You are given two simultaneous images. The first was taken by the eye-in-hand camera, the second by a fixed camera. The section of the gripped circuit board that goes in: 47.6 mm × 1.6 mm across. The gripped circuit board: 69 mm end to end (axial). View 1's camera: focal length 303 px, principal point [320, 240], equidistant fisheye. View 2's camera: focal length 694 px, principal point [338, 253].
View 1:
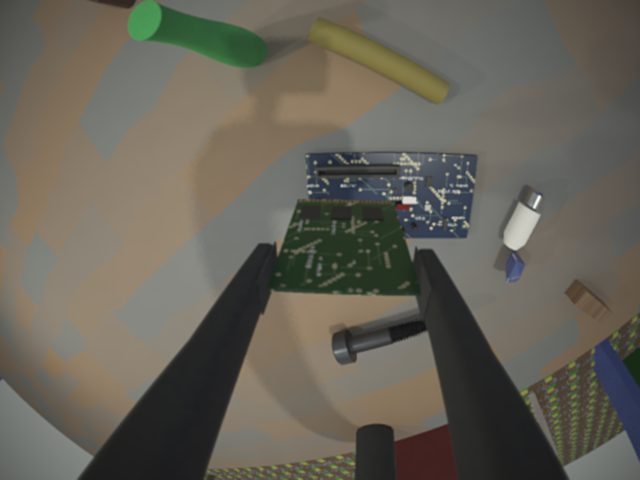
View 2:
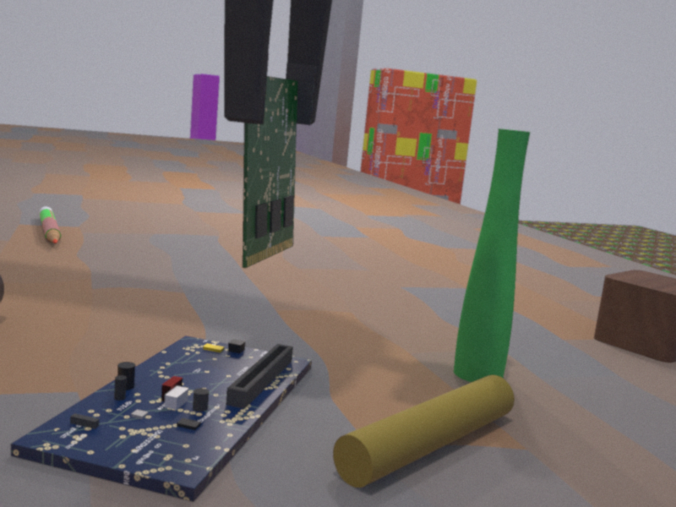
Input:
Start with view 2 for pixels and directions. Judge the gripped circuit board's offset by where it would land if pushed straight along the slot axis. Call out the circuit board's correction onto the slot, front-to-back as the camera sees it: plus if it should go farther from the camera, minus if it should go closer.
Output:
-7.9 mm
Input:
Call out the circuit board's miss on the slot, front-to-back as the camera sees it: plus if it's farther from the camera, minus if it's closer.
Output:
+7.9 mm
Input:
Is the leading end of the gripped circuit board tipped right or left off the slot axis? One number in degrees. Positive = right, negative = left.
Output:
3
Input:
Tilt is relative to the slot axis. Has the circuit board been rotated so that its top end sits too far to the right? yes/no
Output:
no
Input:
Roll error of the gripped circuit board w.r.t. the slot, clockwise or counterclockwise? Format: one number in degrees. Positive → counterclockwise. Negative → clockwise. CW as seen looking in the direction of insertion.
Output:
-3
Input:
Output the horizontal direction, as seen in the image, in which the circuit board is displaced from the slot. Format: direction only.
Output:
left
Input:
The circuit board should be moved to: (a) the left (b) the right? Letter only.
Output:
b
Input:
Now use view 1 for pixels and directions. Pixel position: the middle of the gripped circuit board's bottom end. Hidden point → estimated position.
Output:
[345, 201]
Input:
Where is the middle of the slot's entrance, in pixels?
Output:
[357, 172]
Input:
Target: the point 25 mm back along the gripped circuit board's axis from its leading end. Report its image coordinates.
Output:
[345, 224]
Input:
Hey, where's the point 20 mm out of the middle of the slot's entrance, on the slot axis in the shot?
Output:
[358, 181]
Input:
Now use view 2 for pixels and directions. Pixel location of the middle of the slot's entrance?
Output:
[263, 364]
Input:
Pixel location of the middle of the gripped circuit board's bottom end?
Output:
[269, 256]
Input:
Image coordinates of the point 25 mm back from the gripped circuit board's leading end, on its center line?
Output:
[271, 193]
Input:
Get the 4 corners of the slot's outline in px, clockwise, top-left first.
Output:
[234, 386], [279, 345], [287, 346], [243, 387]
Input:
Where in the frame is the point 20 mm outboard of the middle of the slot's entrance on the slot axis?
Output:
[266, 316]
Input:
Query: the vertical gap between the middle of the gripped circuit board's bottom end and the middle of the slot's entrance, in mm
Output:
42.7
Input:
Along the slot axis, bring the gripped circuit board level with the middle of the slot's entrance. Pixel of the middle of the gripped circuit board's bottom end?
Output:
[261, 357]
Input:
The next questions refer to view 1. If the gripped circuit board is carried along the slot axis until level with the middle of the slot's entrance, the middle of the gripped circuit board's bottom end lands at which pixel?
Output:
[346, 177]
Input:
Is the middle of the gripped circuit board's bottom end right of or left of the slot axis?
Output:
Left
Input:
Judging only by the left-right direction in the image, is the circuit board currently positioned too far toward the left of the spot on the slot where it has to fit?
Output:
Yes
